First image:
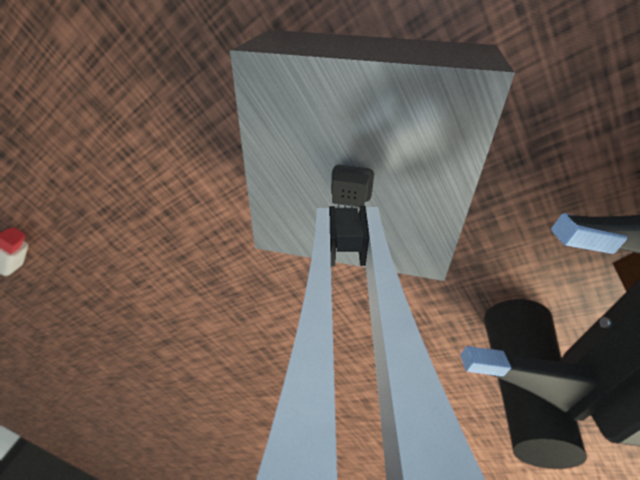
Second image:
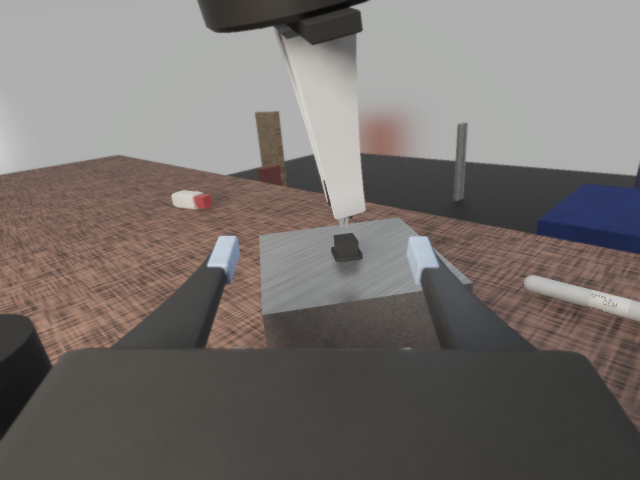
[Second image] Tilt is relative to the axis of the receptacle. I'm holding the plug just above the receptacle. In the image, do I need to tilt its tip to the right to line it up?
Yes
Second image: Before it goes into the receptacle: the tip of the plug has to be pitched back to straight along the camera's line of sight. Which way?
Toward the lens
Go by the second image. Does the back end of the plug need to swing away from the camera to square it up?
Yes
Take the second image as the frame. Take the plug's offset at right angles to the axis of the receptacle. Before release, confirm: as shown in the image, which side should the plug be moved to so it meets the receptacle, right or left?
Right
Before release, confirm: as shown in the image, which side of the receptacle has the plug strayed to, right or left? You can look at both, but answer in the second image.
Left
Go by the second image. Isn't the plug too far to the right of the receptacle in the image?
No
